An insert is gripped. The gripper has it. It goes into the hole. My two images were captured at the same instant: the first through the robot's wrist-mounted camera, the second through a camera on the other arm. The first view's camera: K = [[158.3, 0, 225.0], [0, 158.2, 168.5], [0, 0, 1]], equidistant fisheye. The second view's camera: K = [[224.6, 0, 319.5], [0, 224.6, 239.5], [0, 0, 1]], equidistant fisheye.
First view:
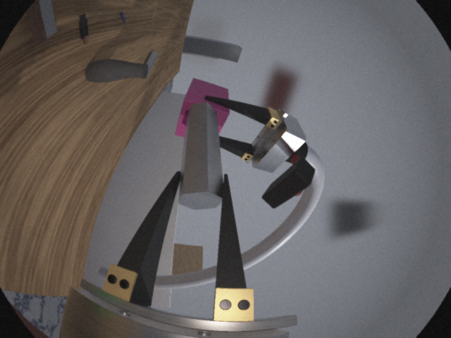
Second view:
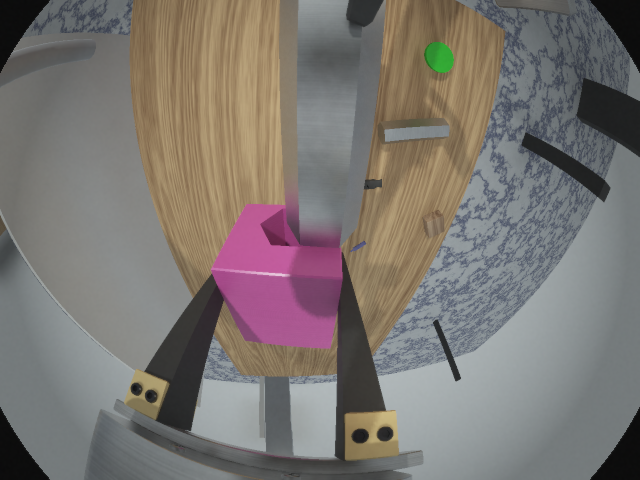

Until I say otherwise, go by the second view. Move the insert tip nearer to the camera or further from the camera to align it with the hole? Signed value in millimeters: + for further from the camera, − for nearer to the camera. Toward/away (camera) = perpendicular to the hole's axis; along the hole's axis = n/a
5.3
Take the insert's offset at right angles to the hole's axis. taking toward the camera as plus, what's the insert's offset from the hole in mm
+5.3 mm
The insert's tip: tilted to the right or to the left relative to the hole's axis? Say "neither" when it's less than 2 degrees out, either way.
neither
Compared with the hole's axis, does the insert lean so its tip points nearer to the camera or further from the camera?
further
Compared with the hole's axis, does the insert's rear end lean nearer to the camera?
yes
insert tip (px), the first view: (202, 114)
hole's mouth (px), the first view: (196, 120)
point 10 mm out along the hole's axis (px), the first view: (195, 124)
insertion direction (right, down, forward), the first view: [-0.01, -0.80, 0.60]
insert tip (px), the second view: (321, 225)
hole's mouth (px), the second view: (295, 225)
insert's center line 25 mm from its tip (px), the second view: (323, 185)
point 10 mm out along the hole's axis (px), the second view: (294, 210)
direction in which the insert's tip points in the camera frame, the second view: [-0.03, 0.72, 0.69]
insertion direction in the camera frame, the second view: [-0.03, 0.77, 0.63]
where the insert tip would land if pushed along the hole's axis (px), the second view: (321, 231)
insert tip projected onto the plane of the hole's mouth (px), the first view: (202, 112)
